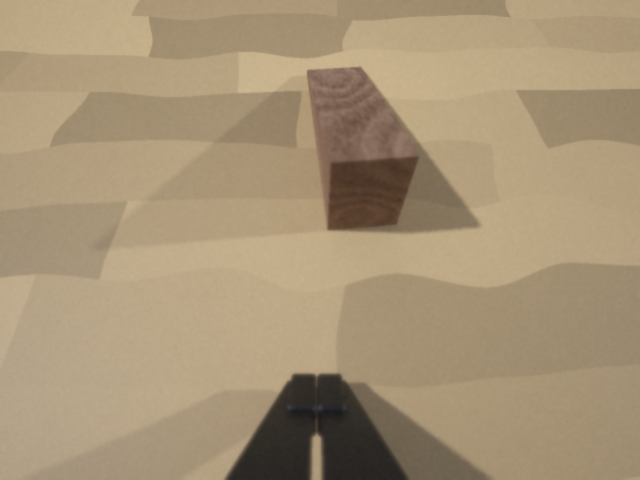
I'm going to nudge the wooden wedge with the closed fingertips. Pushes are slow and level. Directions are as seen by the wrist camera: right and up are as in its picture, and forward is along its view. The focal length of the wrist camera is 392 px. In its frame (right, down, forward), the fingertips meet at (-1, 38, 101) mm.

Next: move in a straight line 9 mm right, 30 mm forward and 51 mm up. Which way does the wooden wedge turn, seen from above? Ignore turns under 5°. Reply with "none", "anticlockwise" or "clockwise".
none

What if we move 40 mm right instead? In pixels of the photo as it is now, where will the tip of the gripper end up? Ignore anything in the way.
(473, 386)
